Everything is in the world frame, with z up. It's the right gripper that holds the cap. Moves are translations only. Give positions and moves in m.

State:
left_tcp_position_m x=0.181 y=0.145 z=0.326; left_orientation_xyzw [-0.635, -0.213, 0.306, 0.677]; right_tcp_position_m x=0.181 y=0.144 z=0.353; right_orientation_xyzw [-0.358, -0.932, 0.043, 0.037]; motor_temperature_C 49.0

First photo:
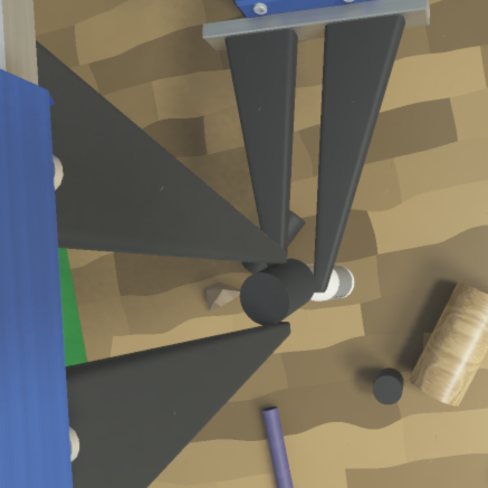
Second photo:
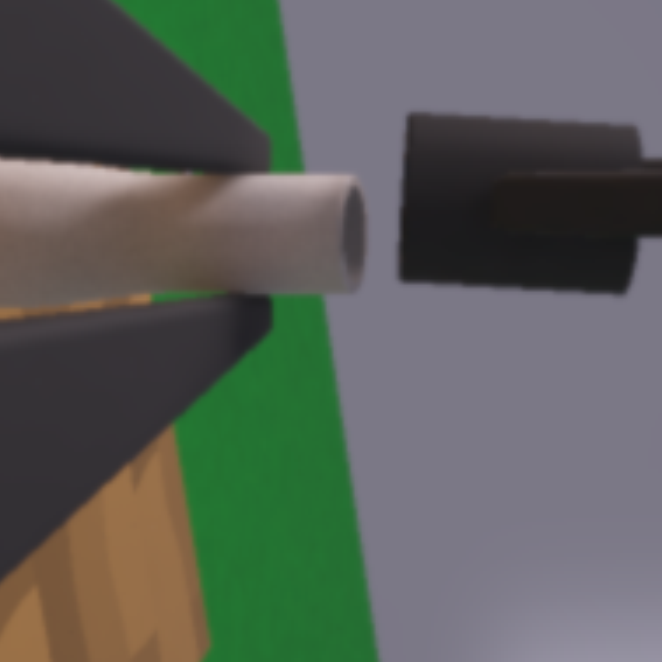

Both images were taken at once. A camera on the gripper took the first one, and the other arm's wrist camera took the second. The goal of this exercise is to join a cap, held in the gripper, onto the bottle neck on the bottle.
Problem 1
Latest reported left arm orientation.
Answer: [-0.635, -0.213, 0.306, 0.677]
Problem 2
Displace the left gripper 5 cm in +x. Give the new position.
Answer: x=0.231 y=0.145 z=0.326
